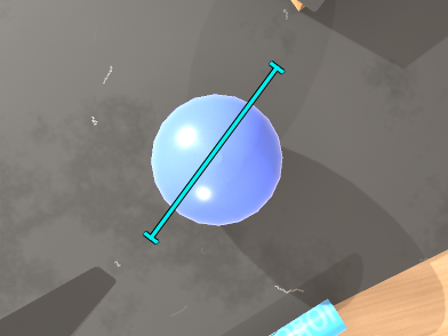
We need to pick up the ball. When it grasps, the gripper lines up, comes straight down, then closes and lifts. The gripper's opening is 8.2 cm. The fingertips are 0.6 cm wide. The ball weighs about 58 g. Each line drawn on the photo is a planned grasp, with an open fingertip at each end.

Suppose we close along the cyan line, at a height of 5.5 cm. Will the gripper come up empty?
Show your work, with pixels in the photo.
Open fingertips: (150, 237) and (276, 67)
Way in: clear.
The fingers overlap it by 0.2 cm from their tips.
They meet a corner or a slope.
That's too steep for friction to hold.
Answer: Yes
